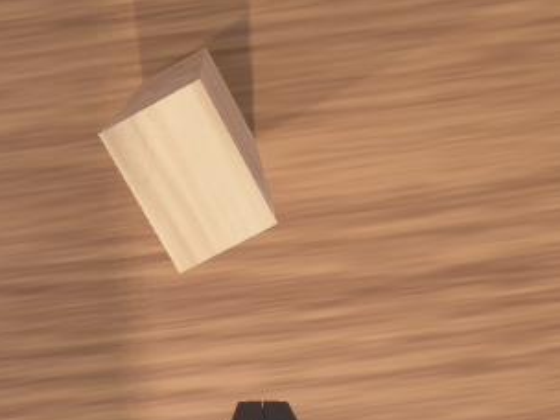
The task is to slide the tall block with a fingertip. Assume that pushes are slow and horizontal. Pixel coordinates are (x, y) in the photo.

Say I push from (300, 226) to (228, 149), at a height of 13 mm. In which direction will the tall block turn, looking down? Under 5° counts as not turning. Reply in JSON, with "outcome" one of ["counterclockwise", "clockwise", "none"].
{"outcome": "none"}
